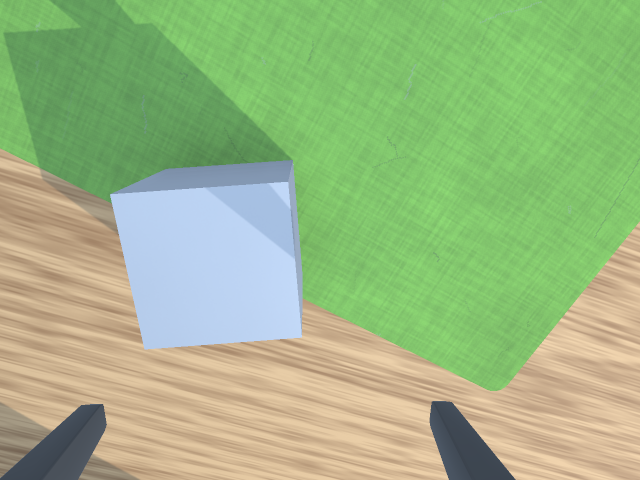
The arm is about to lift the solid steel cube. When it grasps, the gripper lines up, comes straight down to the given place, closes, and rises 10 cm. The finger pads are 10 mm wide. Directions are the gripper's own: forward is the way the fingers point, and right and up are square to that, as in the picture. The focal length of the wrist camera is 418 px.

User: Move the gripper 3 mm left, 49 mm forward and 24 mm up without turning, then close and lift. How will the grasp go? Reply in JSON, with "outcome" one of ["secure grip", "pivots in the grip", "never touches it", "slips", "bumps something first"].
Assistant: {"outcome": "bumps something first"}

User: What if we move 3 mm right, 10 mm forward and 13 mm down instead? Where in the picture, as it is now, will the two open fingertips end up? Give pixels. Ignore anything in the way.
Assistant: [133, 425] and [427, 422]

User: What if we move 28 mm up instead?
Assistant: [91, 334] and [439, 333]

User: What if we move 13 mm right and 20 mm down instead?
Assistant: [154, 466] and [462, 461]
